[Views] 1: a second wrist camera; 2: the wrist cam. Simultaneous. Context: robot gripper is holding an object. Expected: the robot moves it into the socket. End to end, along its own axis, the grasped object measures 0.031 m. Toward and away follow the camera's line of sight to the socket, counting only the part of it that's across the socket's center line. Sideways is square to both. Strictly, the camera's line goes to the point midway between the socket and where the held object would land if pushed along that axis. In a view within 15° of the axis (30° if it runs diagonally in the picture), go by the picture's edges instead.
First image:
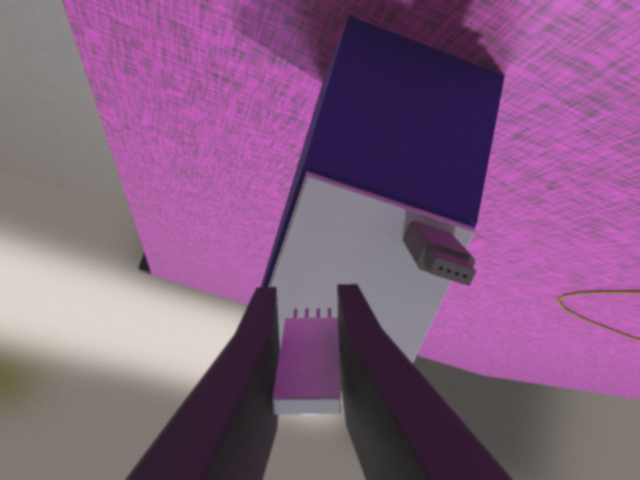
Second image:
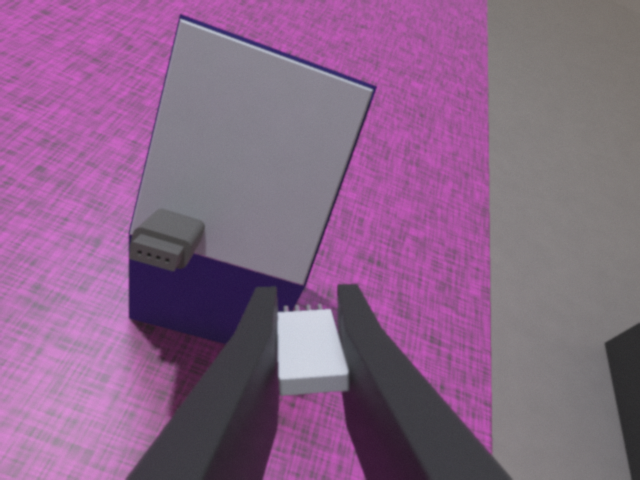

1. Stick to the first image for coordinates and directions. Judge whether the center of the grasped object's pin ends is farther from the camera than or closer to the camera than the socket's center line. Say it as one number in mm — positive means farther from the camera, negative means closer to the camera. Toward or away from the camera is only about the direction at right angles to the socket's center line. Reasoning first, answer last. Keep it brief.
The first image: tip at [312, 309], socket at [453, 272]
The second image: tip at [302, 306], socket at [153, 256]
Let g be the gap along the axis, d the offset away from the first image's camera, and s the offset to the right in the first image
s ≈ -36.3 mm
In the first image it looks -10.7 mm out along the axis: 0.48 g + 0.84 d + 0.24 s = -10.7
In the second image it looks -10.7 mm out along the axis: 0.43 g - 0.39 d + 0.81 s = -10.7
Solving: g = 27.2 mm, d = -17.9 mm
Answer: -17.9

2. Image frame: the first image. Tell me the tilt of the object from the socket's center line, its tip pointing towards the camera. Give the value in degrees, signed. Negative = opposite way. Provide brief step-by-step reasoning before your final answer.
If it were straight, the object would be seen about 28° from end-on
It's seen about 30° from end-on
Its tail end leans 30 - 28 = 2° farther from the camera, so its tip points closer to the camera
Answer: 2

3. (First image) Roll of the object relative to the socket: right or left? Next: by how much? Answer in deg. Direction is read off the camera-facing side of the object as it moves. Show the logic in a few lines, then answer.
Across its tip, its midline runs from [293, 310] to [331, 309]
Matched to the socket, that would run from [294, 304] to [330, 315]
So it's rolled about 20° left
Answer: 20 degrees left

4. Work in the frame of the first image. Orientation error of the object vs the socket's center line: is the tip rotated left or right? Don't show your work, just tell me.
Right

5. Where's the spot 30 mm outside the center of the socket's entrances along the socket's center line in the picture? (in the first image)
[492, 324]

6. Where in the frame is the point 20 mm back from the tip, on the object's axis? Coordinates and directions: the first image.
[309, 364]

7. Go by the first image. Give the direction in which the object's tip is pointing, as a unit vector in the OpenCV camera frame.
[0.01, -0.37, 0.93]

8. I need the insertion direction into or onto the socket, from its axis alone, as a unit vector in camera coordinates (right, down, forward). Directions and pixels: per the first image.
[-0.03, -0.33, 0.94]

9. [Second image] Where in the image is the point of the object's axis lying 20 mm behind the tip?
[309, 350]

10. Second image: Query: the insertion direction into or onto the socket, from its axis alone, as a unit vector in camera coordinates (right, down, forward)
[-0.05, -0.30, 0.95]

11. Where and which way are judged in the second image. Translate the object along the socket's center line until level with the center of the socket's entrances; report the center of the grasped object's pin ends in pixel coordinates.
[301, 263]

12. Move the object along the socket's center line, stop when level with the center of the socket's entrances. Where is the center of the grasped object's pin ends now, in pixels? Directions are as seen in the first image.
[311, 264]

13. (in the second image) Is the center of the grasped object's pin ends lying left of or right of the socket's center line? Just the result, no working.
Right

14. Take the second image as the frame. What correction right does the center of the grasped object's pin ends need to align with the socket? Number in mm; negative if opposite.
-38.4
